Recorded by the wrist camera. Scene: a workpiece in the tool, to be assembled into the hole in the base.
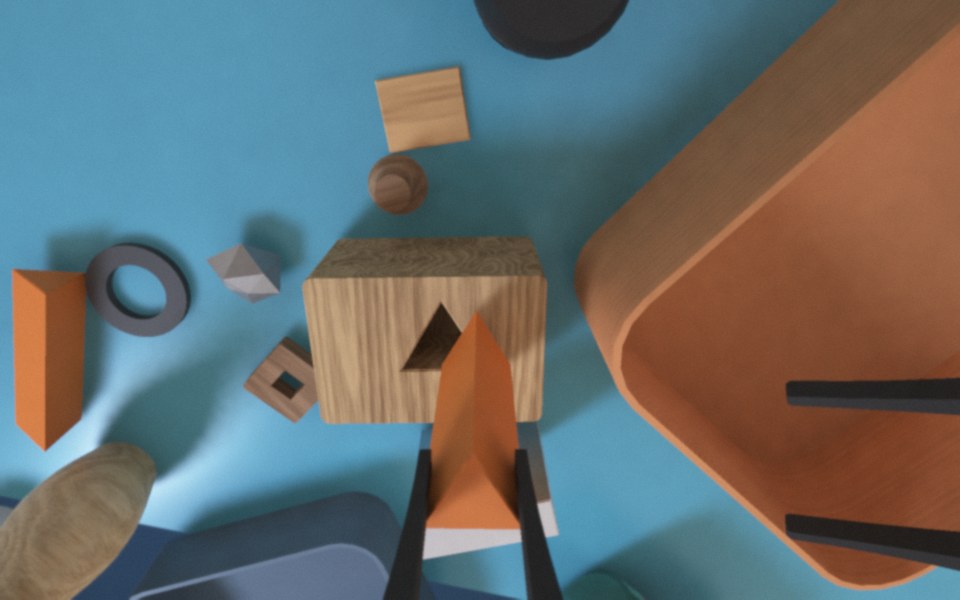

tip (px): (476,346)
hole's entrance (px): (442,348)
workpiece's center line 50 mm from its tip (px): (474,429)
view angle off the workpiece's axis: 26.4°
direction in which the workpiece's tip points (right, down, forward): [0.02, -0.37, 0.93]
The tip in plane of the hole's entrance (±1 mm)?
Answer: yes
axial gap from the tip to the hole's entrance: 0.4 mm
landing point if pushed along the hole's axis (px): (476,346)
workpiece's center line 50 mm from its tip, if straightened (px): (477,431)
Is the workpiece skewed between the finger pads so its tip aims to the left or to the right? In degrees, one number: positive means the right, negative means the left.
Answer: +0.9
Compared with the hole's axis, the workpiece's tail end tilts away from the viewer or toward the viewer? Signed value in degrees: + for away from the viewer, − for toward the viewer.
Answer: -0.9
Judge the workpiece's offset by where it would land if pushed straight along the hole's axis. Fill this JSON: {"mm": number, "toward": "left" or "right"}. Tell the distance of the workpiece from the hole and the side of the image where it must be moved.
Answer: {"mm": 11.8, "toward": "left"}
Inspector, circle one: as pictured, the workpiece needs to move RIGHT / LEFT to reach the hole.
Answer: Left
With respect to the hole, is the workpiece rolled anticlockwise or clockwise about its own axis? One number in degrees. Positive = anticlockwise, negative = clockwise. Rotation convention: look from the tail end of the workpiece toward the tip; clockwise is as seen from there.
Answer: -0.8
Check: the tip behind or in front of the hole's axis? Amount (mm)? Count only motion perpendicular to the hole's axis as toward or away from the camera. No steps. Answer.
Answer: in front, 1.5 mm
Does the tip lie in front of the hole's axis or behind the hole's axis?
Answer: in front
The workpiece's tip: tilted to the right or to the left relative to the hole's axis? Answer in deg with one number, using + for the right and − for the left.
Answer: +1.0
